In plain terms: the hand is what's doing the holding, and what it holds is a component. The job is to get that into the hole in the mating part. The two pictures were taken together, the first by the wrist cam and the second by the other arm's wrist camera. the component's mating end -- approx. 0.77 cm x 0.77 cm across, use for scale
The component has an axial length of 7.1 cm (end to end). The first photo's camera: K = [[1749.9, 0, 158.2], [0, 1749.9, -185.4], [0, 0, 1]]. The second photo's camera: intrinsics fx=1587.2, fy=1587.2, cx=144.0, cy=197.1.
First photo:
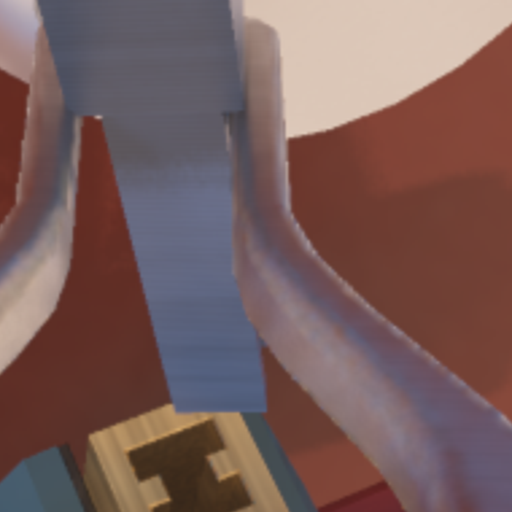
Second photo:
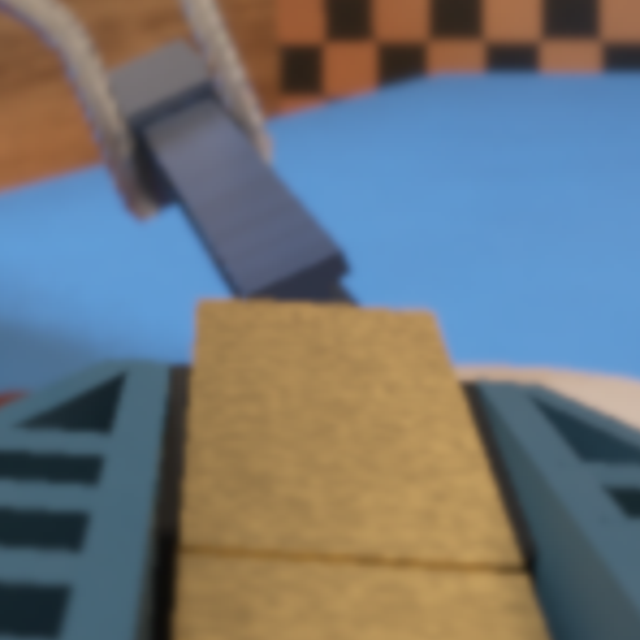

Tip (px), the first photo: (221, 367)
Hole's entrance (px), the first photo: (189, 476)
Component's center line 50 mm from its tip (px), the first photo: (158, 38)
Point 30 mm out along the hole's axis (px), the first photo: (225, 306)
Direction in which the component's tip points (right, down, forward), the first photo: [0.11, 0.65, 0.75]
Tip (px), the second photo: (313, 318)
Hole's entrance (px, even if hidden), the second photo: (306, 412)
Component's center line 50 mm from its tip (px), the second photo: (188, 143)
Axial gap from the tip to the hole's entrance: 18.1 mm
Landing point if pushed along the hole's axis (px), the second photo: (328, 423)
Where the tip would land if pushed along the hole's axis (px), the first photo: (199, 464)

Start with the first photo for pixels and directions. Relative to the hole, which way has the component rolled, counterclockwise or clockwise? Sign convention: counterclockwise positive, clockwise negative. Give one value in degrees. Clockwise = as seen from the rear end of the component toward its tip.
-25.6

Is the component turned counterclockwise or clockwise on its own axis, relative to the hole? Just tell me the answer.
Clockwise

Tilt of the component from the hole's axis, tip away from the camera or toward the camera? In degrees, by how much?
Away, 6.9 degrees

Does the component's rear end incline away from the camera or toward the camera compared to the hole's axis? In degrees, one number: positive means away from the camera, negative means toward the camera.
-6.9

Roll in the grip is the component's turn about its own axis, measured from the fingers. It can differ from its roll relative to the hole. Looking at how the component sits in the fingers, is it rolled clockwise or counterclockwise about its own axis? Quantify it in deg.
0.0 degrees

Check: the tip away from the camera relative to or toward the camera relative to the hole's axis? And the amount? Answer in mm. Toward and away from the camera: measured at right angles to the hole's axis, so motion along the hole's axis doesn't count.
Away, 1.3 mm

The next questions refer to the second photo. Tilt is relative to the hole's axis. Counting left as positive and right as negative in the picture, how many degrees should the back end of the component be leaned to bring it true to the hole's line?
-11.6°

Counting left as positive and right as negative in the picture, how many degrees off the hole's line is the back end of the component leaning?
11.6°

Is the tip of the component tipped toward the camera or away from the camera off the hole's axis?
Away
